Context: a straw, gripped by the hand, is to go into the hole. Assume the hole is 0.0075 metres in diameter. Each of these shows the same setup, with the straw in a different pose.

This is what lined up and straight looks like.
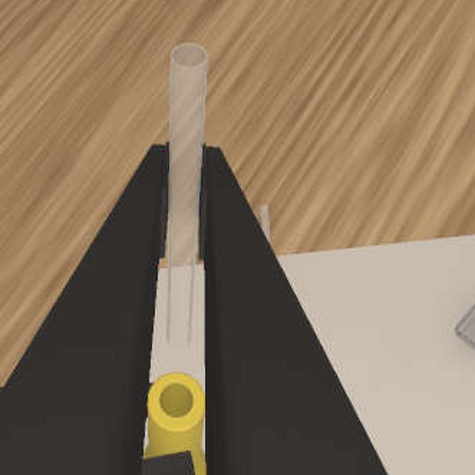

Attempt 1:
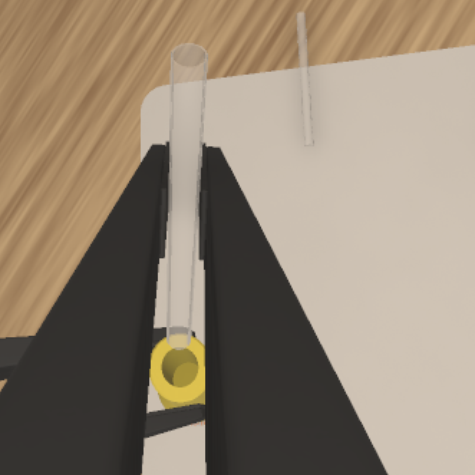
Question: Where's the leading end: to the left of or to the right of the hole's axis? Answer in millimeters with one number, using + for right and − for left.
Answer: 0.3
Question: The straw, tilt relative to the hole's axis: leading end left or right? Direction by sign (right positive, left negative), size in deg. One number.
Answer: -5
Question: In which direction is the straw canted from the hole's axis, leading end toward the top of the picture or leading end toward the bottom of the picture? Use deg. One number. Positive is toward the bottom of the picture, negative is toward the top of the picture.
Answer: 20
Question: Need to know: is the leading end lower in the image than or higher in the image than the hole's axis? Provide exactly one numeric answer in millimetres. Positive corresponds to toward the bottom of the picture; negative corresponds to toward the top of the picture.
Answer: -4.5
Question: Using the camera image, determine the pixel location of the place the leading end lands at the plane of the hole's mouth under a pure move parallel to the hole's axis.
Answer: (181, 343)
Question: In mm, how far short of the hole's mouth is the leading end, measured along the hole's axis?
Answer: Unclear from nearly end-on: probably 0 to 13 mm. A side view would help.

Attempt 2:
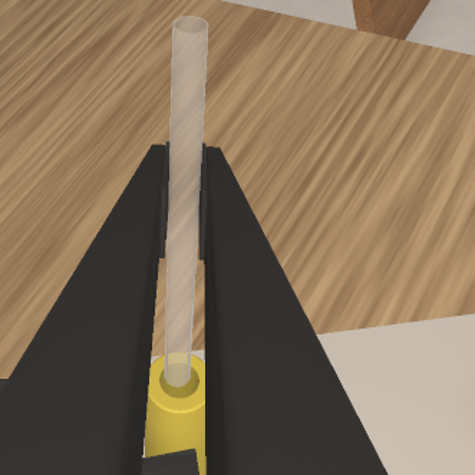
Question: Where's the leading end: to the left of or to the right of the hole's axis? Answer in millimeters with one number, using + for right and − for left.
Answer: -0.4
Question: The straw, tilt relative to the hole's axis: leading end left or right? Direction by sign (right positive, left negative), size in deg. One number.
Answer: 0
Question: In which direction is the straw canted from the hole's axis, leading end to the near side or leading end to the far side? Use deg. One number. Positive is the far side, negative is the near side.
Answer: 0
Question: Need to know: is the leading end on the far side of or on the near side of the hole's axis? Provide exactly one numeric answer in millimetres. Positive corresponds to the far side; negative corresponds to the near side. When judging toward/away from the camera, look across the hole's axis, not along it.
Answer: -0.4
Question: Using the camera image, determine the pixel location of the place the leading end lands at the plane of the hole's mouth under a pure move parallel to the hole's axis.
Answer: (176, 381)
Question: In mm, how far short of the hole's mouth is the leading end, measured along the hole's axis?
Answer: 1.9 mm

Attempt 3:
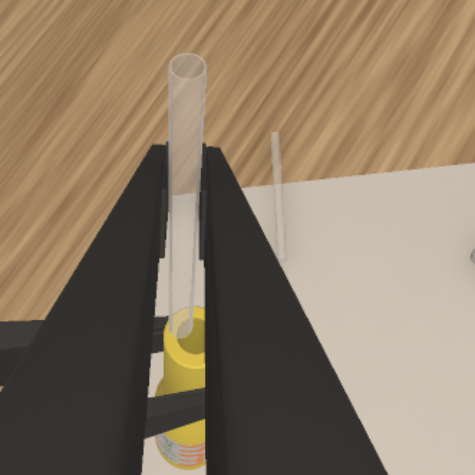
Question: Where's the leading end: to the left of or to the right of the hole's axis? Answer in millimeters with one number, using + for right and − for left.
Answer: -3.0
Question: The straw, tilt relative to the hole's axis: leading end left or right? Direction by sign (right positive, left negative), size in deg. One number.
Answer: 0
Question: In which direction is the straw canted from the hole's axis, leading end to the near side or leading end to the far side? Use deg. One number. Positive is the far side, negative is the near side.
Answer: -2
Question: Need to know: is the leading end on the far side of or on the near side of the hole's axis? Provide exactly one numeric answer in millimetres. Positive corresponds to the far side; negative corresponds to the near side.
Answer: -0.7
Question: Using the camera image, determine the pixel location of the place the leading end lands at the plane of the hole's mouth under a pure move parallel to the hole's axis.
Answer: (180, 338)
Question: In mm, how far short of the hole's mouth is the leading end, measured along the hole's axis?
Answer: 5.8 mm

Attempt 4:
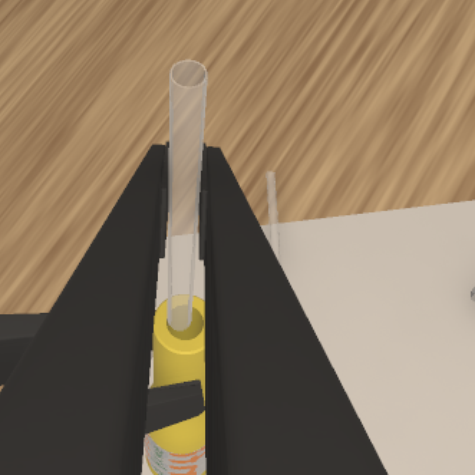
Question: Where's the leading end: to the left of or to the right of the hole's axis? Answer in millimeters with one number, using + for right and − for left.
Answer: -1.2
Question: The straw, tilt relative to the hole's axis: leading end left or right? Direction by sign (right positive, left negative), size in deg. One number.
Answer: 0
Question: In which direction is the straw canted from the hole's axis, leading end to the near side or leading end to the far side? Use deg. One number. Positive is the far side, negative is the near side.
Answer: 5
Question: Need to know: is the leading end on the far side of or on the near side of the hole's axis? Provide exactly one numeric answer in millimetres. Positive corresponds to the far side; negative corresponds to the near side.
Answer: 0.5
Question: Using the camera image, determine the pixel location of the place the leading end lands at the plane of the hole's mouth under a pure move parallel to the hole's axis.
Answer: (179, 319)
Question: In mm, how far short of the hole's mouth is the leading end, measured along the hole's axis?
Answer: 0.4 mm

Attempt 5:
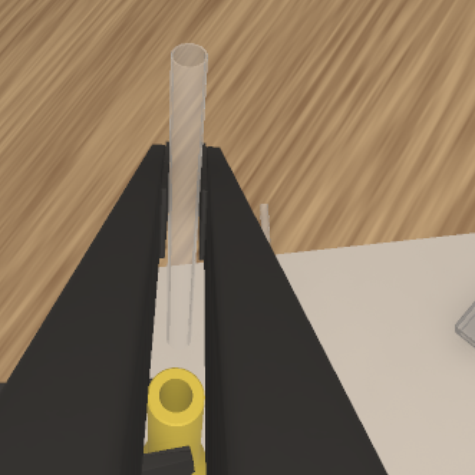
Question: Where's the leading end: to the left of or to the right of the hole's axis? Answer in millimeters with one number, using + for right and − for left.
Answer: 0.1
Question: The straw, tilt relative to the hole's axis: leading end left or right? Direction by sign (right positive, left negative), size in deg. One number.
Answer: 0
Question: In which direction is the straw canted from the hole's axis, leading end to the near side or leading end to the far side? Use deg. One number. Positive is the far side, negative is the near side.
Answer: 0
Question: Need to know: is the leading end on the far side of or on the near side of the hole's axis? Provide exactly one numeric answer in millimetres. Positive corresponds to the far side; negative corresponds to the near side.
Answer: -1.0
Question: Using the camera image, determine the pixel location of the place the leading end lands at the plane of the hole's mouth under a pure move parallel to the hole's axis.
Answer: (176, 399)
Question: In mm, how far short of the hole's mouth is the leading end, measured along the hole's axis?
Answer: 28.1 mm

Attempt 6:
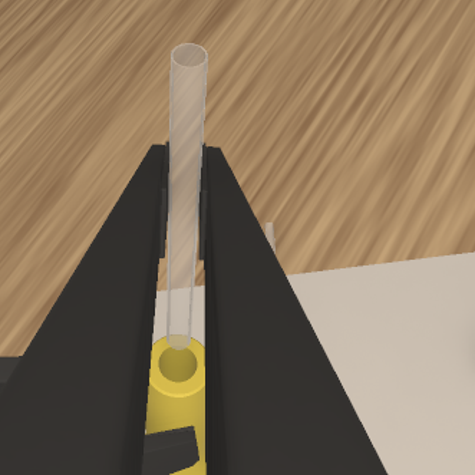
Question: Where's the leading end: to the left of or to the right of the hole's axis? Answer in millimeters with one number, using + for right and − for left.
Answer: 0.0
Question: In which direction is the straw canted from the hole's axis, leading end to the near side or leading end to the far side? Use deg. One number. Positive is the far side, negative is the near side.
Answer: 4
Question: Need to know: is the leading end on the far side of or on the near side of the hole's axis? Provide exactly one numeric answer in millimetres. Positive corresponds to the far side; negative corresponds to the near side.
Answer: 4.5
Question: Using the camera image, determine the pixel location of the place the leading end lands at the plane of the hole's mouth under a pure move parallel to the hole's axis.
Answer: (178, 342)
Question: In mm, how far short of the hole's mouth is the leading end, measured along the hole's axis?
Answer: 1.5 mm

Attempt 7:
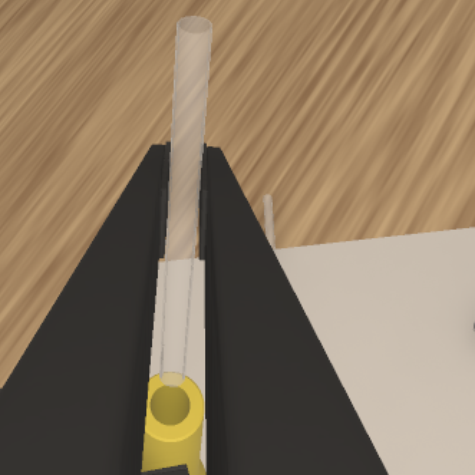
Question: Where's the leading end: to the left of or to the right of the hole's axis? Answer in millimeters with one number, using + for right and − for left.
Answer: 0.3
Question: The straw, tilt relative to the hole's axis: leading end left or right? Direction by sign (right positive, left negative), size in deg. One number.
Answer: -1
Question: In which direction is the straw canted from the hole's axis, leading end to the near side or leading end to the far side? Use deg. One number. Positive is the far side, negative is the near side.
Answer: -11
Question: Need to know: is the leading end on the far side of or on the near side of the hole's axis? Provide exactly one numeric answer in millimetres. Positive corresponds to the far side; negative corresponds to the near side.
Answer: 3.6
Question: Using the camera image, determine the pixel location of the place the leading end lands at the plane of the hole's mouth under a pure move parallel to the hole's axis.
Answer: (172, 385)
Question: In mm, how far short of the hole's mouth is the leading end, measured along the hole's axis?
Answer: 4.3 mm
